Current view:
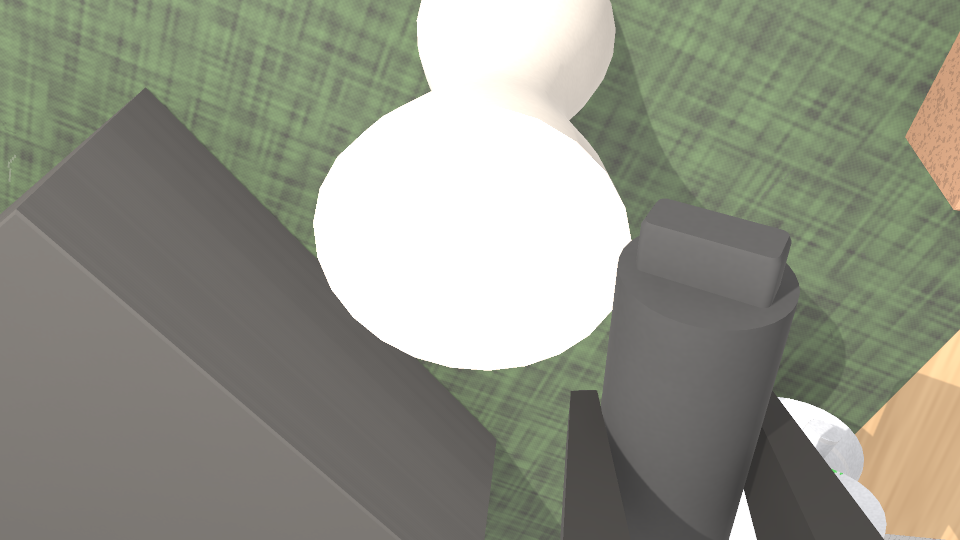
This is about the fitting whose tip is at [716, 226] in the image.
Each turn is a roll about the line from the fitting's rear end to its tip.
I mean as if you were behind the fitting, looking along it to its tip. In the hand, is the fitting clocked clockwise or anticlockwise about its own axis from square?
anticlockwise
